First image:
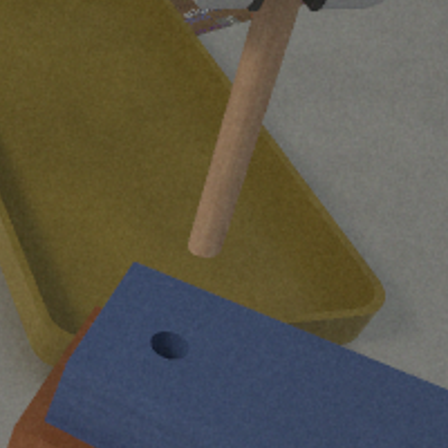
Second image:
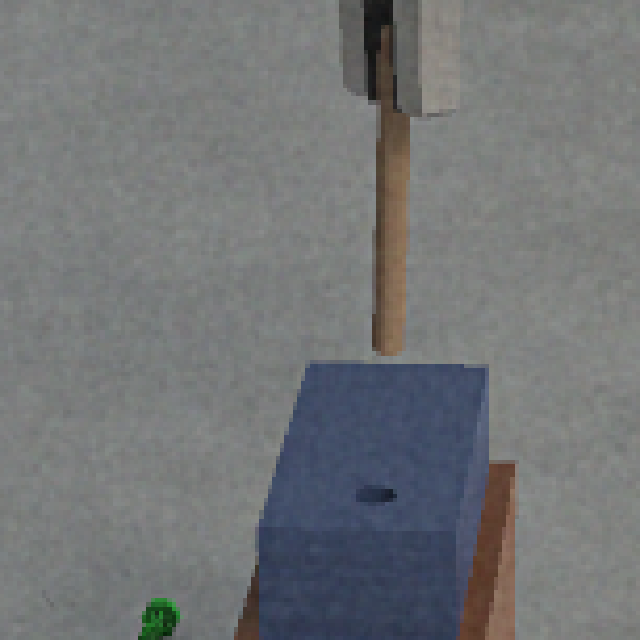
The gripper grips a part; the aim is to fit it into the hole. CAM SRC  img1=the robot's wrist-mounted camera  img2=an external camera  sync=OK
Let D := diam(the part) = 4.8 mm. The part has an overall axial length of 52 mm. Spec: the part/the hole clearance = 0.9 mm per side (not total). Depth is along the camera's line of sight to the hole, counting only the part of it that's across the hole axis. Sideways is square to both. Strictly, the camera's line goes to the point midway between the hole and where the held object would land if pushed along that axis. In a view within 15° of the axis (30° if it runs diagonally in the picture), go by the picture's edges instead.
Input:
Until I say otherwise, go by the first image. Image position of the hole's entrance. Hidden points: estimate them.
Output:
(169,345)
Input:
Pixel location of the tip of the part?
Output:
(204,246)
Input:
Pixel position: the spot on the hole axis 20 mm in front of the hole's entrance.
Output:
(211,267)
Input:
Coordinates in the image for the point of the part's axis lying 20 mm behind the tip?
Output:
(236,140)
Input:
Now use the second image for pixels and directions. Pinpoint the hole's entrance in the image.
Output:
(375,495)
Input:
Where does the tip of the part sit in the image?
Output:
(388,348)
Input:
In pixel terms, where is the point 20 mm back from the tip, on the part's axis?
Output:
(391,230)
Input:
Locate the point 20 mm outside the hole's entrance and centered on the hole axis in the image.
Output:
(373,375)
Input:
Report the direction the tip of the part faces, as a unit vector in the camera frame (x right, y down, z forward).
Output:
[0.01, 0.85, 0.52]
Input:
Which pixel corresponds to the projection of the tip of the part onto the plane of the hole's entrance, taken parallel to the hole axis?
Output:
(389,501)
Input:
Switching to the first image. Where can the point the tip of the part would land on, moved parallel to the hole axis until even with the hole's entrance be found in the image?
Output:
(152,348)
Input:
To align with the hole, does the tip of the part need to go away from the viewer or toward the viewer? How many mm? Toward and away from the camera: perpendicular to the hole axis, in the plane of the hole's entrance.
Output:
2.4 mm away
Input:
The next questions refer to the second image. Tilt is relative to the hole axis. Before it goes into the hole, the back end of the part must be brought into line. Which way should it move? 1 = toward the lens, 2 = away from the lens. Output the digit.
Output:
2
